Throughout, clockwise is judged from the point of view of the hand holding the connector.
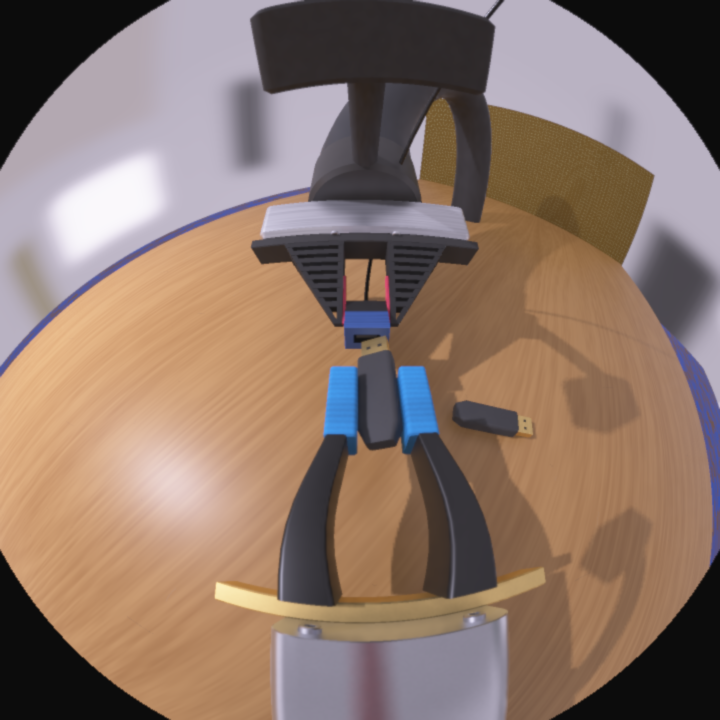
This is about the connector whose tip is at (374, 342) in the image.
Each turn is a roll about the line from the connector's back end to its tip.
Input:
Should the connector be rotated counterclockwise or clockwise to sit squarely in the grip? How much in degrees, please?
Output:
Clockwise, 20°
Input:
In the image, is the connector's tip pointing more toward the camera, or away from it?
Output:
Away
